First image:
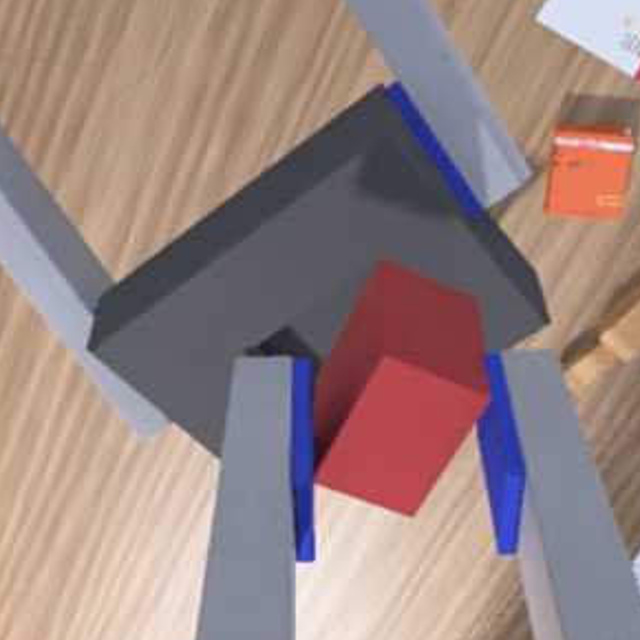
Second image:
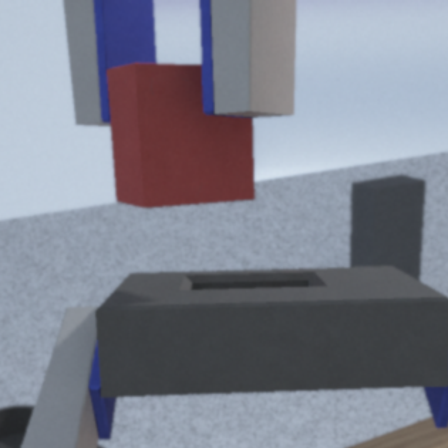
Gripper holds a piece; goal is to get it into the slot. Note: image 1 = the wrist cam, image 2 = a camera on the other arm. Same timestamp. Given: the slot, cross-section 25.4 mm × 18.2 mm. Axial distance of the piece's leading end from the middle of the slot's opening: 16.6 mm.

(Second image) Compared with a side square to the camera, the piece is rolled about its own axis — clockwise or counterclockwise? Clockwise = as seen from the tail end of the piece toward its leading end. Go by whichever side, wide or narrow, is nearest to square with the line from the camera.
Counterclockwise
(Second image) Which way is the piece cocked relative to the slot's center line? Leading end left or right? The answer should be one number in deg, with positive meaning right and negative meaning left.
0
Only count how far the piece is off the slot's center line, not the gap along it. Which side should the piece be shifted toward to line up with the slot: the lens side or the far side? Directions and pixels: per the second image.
the far side
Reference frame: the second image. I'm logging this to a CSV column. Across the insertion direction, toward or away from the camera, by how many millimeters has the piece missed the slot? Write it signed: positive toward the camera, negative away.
6.8
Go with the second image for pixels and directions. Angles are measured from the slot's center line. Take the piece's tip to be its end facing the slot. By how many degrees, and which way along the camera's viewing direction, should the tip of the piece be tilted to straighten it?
4° toward the camera
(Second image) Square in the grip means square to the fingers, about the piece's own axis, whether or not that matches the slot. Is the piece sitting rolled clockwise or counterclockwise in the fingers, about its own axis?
Clockwise
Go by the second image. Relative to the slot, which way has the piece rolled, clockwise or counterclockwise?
Counterclockwise
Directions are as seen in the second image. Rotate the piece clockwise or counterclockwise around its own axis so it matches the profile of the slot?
Clockwise
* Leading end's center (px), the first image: (394, 339)
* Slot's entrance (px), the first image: (351, 346)
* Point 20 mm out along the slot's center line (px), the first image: (356, 425)
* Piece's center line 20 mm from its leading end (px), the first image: (398, 422)
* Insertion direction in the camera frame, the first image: [-0.05, -0.64, 0.77]
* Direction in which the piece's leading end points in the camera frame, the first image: [-0.02, -0.60, 0.80]
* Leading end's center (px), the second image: (185, 201)
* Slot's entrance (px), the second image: (251, 280)
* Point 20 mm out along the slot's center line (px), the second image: (249, 180)
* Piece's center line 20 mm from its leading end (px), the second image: (179, 90)
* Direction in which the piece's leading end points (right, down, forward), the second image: [0.02, 0.96, 0.29]
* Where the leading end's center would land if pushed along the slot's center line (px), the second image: (188, 287)
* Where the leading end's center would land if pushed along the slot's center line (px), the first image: (388, 276)
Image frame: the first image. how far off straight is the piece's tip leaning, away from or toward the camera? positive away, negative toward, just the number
+3°
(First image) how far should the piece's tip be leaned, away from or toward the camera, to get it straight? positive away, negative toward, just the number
-3°
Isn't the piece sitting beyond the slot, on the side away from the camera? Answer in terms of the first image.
No
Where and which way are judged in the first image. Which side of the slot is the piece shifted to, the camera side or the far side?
The camera side, 12.8 mm.
